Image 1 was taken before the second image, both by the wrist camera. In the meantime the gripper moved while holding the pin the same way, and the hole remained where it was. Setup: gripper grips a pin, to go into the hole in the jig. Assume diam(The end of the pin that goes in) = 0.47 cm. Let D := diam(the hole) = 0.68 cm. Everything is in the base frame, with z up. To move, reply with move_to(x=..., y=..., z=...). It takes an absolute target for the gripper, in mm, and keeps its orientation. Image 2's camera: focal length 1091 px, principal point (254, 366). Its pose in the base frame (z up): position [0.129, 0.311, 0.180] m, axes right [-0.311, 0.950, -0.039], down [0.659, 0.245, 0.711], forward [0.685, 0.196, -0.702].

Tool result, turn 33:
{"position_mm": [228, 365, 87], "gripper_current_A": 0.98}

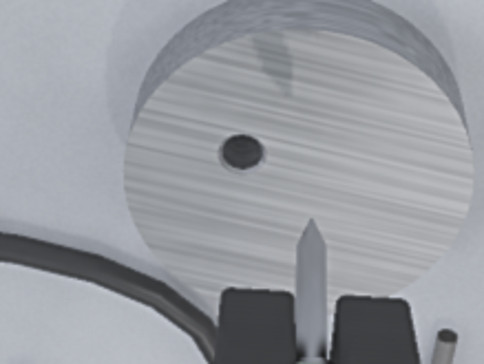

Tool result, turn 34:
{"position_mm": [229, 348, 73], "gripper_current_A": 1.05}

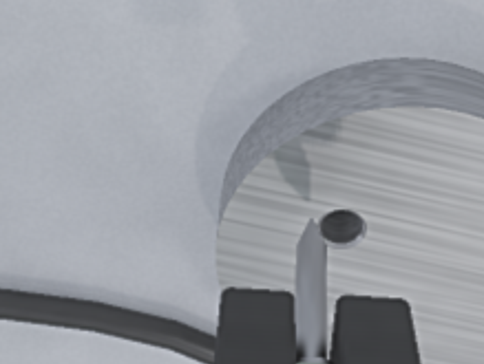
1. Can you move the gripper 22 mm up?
move_to(x=229, y=348, z=95)
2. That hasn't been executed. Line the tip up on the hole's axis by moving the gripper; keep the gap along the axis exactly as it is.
move_to(x=231, y=354, z=73)
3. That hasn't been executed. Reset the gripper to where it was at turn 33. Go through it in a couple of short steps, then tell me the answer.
Now at [229, 348, 73]
Move by [-1, 17, 14]
x: 229 - 1 = 228
y: 348 + 17 = 365
z: 73 + 14 = 87
Final answer: move_to(x=228, y=365, z=87)
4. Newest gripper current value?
1.05 A
